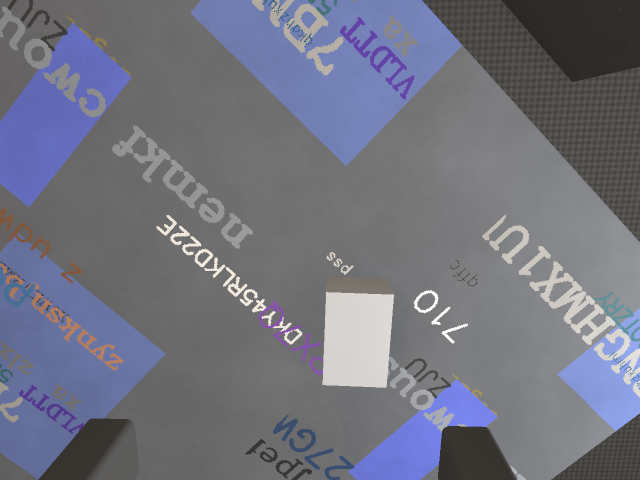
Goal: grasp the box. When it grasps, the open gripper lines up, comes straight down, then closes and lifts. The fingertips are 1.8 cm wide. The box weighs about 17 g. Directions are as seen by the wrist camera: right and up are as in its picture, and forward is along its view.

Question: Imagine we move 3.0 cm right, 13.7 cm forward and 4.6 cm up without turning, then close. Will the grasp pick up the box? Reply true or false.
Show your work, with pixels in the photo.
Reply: Open fingertips: [285, 258] and [424, 260]
Their height above the table: 1.1 cm
Way in: clear.
Between the pads: nothing. They close 0.5 cm to the side of it.
Answer: false
